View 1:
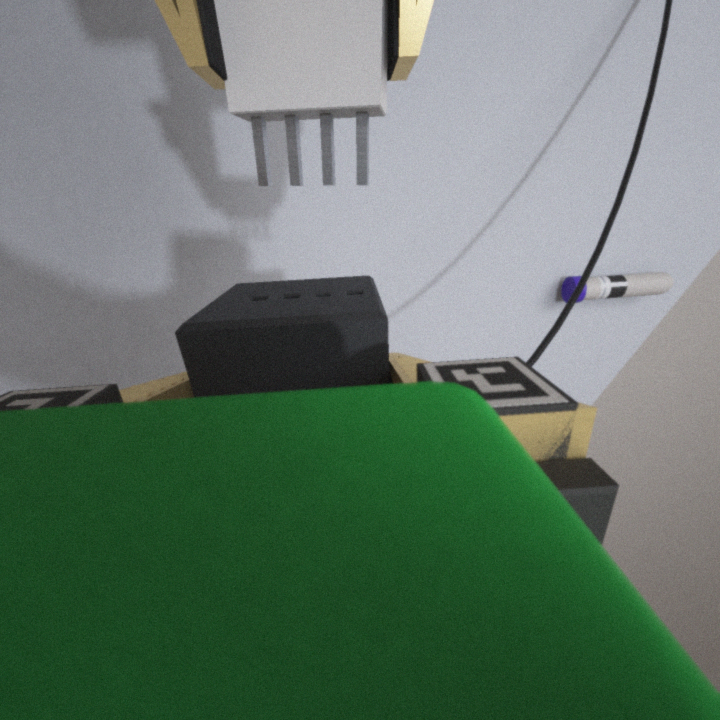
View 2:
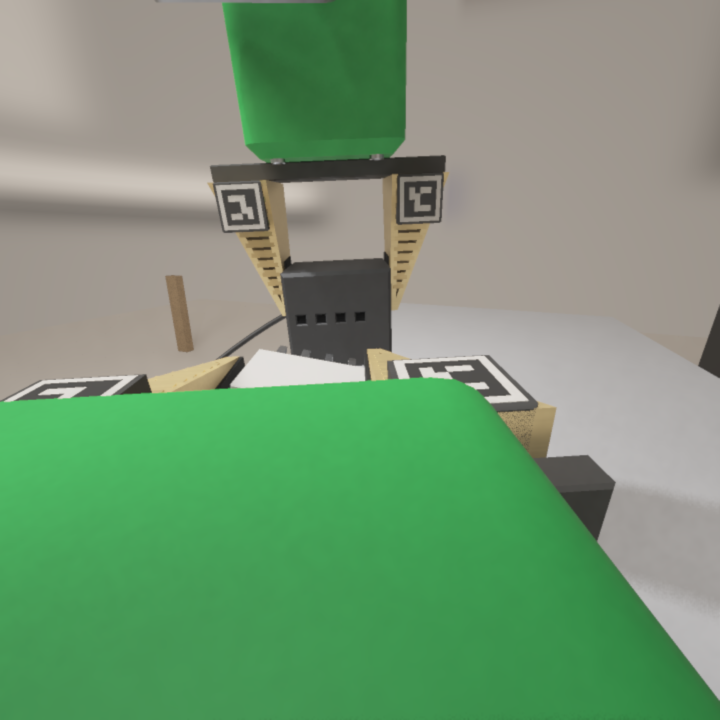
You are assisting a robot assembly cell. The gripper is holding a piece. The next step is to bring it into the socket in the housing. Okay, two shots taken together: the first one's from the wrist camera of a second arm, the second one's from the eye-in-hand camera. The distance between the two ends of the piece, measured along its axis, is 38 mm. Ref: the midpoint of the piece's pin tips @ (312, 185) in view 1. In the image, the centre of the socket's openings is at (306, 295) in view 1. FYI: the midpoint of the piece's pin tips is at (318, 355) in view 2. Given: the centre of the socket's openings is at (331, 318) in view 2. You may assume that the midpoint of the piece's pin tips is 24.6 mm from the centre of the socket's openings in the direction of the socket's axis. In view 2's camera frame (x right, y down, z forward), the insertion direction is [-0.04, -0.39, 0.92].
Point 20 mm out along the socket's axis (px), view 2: (328, 333)
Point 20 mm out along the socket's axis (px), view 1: (295, 208)
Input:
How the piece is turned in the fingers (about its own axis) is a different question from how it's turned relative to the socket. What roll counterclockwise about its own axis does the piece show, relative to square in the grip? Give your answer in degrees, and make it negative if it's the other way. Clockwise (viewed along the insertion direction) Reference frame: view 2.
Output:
-13
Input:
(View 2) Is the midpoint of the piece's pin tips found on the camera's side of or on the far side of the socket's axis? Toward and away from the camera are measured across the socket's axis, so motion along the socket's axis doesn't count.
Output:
Far side
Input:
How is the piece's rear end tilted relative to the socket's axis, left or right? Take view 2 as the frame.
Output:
Left
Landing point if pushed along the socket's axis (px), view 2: (322, 333)
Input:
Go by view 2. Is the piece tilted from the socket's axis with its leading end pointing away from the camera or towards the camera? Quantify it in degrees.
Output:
Towards, 1°
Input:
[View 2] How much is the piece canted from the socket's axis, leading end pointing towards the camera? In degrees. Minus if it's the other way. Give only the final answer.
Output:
1
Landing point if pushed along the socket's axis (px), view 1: (323, 288)
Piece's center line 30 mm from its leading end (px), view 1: (303, 16)
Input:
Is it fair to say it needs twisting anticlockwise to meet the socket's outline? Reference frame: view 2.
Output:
Yes
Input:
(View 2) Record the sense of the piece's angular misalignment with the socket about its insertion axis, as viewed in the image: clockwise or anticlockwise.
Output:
clockwise
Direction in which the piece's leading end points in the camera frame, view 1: [0.00, 0.91, 0.42]
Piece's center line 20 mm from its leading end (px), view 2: (309, 380)
